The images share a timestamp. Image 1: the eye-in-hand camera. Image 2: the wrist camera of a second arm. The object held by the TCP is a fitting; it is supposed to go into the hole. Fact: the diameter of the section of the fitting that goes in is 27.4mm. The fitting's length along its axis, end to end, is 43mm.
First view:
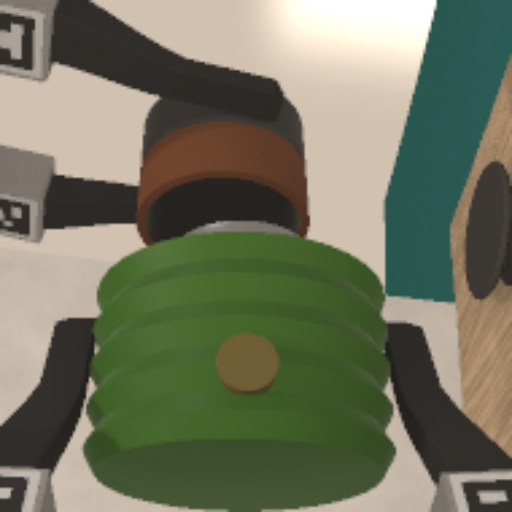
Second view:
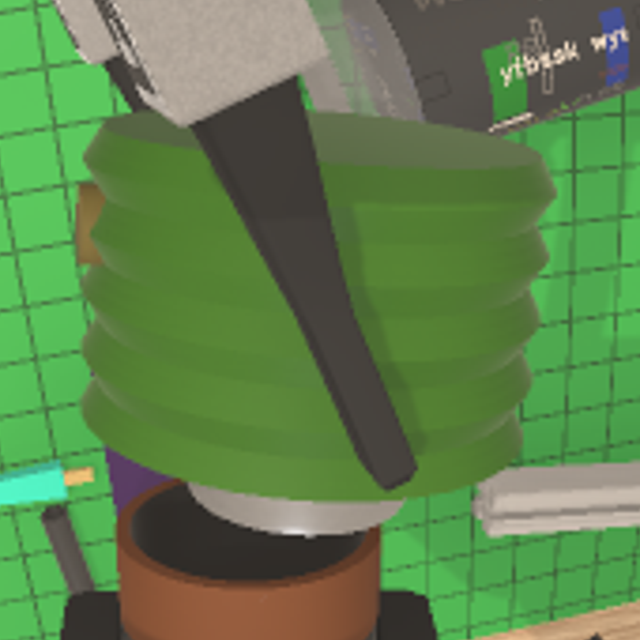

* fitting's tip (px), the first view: (241, 257)
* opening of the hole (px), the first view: (222, 226)
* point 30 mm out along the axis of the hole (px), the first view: (221, 376)
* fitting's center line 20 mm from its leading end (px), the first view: (240, 356)
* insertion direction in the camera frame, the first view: [0.02, -0.82, 0.57]
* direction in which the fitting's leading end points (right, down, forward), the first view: [0.03, -0.86, 0.51]
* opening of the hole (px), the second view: (248, 522)
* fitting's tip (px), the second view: (296, 486)
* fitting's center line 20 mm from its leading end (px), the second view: (309, 327)
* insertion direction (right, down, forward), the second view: [0.02, 0.91, 0.42]
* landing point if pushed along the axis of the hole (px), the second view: (296, 504)
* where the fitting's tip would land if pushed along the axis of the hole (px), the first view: (241, 247)
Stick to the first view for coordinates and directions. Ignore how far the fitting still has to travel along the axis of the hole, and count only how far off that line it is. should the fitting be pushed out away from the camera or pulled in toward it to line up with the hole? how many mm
pulled in toward the camera, 7 mm
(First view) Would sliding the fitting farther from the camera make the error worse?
Yes
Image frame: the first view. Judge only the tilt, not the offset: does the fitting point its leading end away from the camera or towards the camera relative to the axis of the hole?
towards
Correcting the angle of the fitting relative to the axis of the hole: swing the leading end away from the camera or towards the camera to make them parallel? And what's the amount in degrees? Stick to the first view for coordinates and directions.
4° away
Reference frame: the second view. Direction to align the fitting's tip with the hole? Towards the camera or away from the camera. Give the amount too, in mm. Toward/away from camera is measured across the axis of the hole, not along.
5 mm towards
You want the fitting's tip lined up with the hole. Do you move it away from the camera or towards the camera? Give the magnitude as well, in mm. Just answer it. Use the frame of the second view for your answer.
5 mm towards
